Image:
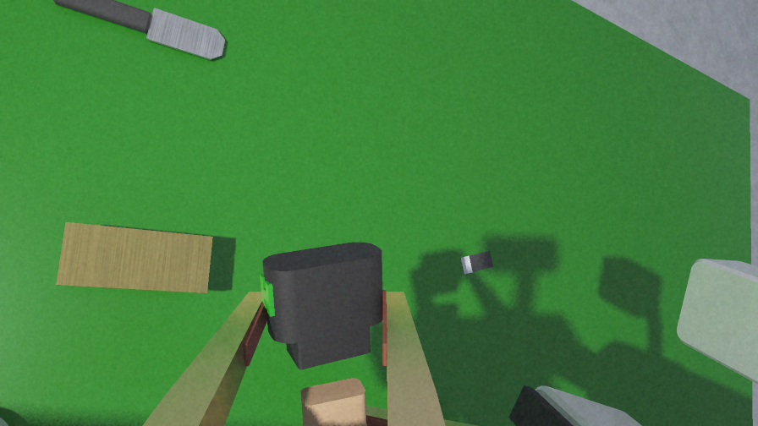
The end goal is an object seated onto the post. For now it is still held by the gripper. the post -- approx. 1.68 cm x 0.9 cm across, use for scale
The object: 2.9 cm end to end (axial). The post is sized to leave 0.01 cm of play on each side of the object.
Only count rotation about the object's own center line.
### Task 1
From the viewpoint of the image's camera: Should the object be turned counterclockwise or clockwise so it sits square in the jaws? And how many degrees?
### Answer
clockwise, 25 degrees
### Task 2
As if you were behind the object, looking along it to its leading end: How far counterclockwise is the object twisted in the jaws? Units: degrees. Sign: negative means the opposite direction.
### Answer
25
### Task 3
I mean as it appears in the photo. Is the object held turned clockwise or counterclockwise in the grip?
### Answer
counterclockwise
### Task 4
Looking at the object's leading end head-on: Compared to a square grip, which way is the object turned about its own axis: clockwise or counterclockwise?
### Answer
clockwise
